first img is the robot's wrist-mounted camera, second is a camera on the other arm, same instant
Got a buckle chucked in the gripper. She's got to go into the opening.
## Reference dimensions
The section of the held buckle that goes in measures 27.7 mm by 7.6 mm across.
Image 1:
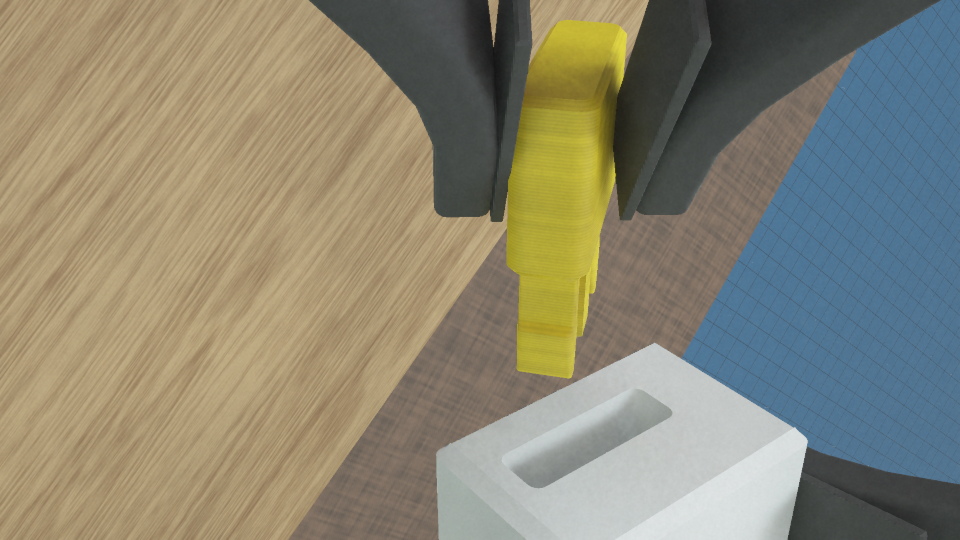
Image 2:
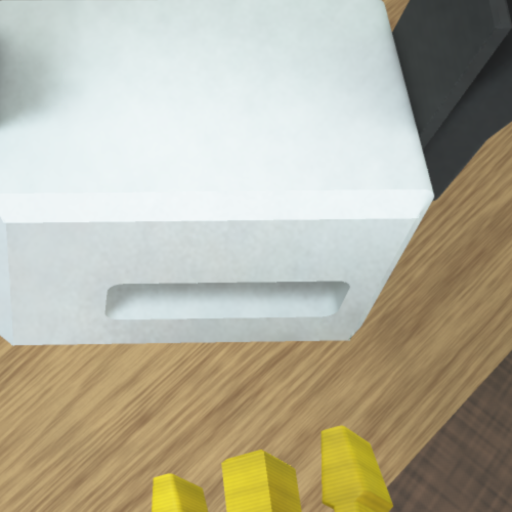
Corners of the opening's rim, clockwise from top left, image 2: [107, 284], [353, 280], [335, 316], [104, 319]
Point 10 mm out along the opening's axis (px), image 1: [593, 382]
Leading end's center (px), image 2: [258, 461]
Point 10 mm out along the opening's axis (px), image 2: [234, 376]
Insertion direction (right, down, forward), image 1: [0.00, 0.86, 0.50]
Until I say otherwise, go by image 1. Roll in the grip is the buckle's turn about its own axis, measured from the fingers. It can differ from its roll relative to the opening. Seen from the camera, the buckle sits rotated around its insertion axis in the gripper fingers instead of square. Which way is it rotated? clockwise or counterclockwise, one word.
clockwise
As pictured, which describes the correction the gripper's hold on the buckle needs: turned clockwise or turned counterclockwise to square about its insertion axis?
It needs to be turned counterclockwise.
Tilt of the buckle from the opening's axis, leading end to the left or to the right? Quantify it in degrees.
Left, 1°
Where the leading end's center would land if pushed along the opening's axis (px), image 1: [554, 424]
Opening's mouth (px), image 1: [589, 435]
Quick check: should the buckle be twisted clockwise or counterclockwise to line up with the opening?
clockwise
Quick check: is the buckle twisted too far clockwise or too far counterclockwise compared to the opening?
counterclockwise
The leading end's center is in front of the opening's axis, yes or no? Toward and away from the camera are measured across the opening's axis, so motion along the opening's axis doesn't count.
No
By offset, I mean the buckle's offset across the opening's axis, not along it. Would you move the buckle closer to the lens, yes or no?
Yes
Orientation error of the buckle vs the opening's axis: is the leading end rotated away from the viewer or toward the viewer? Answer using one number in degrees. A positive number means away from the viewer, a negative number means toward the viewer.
+1
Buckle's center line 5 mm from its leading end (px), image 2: [263, 503]
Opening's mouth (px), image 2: [225, 300]
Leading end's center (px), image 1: [558, 324]
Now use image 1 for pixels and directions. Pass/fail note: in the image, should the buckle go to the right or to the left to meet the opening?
To the right
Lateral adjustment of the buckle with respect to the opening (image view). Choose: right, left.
Right
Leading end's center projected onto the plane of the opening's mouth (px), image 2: [240, 320]
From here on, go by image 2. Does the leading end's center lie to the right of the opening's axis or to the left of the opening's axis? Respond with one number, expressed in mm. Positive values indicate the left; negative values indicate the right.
-2
